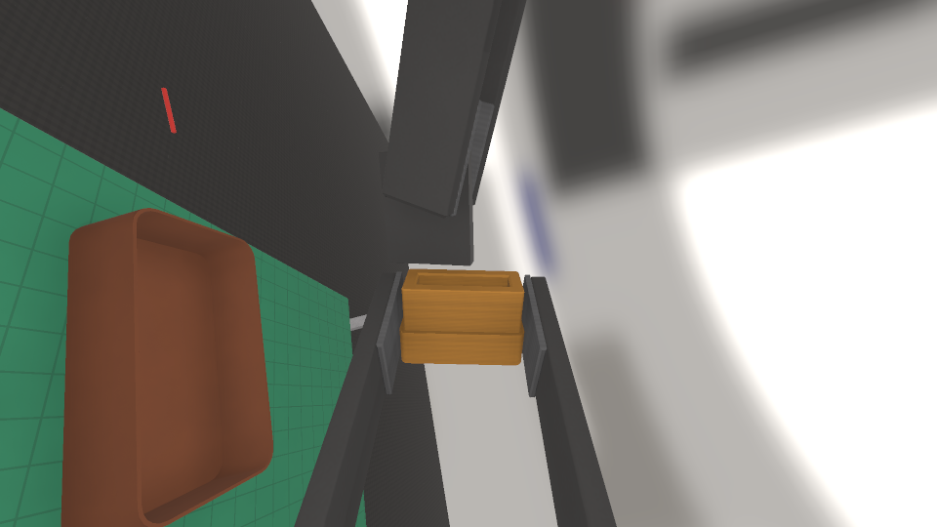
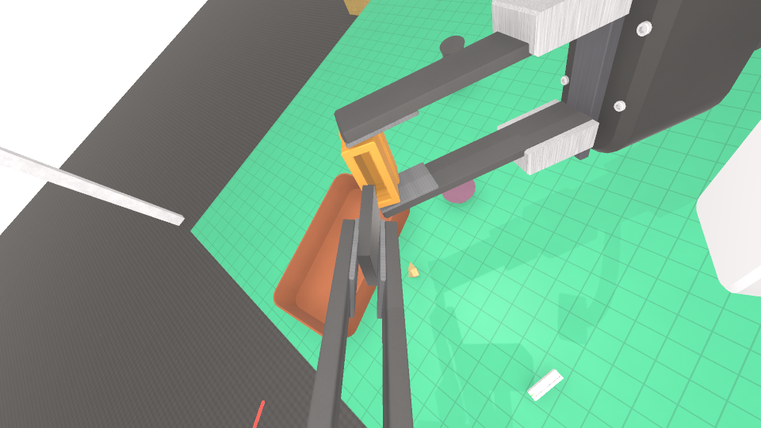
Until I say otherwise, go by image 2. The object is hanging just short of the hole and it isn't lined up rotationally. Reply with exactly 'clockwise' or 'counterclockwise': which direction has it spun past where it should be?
clockwise
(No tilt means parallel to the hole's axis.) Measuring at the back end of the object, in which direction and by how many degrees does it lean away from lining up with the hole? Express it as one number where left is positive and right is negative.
+6.2°
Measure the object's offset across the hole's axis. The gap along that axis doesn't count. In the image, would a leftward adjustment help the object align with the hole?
No
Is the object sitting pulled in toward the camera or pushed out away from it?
Pushed out away from the camera, 12.4 mm.
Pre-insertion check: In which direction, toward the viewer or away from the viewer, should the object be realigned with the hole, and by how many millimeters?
Toward the viewer, 12.4 mm
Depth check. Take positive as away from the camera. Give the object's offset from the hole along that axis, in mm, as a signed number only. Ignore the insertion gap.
+12.4
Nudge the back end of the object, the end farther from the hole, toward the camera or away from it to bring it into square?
Toward the camera
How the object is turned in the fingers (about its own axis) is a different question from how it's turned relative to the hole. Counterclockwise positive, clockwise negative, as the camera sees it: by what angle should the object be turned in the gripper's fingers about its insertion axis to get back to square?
-10.0°
